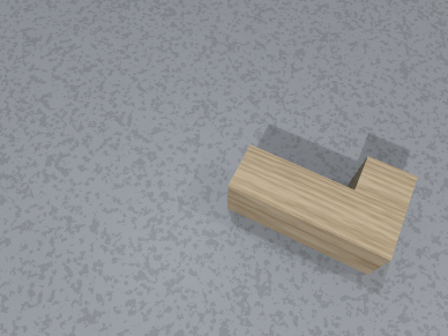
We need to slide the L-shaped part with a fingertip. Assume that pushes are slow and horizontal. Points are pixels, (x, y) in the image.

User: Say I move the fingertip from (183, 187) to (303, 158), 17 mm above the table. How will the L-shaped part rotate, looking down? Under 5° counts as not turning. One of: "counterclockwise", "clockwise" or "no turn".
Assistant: clockwise
